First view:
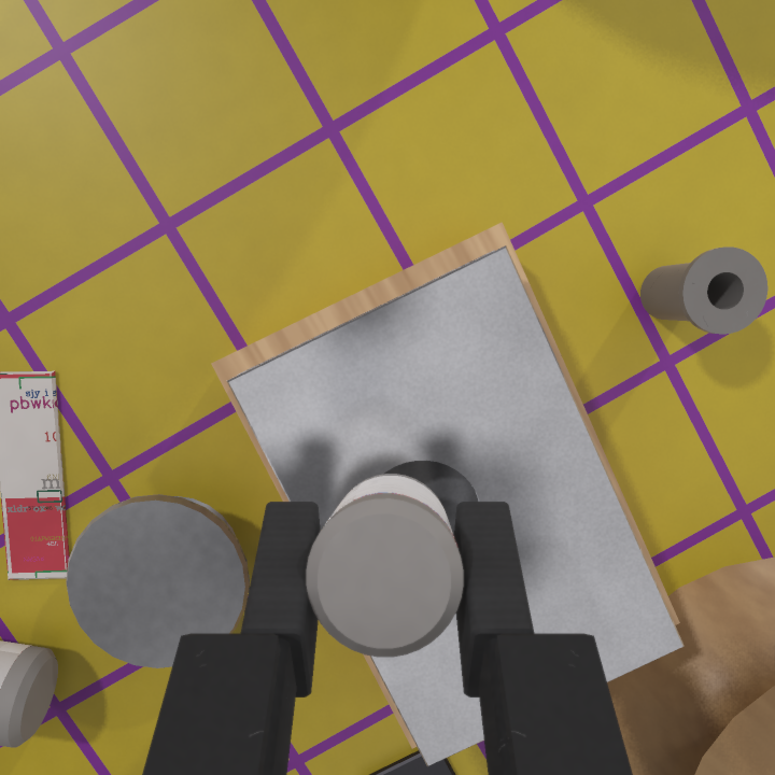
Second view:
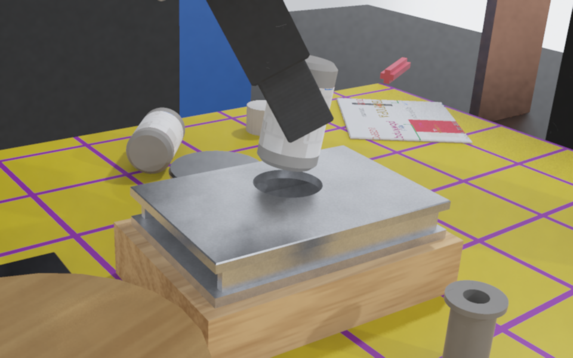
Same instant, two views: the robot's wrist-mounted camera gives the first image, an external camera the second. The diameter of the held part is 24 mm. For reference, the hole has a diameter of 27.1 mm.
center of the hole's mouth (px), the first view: [421, 520]
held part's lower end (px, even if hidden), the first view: [391, 529]
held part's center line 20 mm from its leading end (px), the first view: [388, 549]
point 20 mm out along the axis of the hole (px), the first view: [431, 554]
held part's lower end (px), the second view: [286, 162]
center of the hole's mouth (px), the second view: [287, 183]
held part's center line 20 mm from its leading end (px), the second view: [296, 113]
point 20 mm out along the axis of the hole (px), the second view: [290, 134]
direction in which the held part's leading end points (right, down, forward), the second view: [-0.20, 0.93, 0.30]
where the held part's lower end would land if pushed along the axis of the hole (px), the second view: [285, 176]
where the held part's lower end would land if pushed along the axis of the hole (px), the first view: [390, 520]

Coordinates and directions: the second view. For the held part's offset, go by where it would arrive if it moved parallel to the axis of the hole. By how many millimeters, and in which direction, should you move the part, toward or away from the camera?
6.8 mm toward the camera

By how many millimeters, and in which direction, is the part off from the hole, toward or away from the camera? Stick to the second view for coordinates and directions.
6.8 mm away from the camera

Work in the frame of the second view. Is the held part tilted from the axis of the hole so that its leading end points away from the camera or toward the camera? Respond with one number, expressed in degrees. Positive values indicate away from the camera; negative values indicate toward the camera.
-5.6

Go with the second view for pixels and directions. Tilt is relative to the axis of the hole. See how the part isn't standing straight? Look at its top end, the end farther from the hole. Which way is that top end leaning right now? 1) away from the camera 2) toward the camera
1

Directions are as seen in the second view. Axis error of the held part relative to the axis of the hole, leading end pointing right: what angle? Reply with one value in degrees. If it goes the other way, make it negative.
-8.1
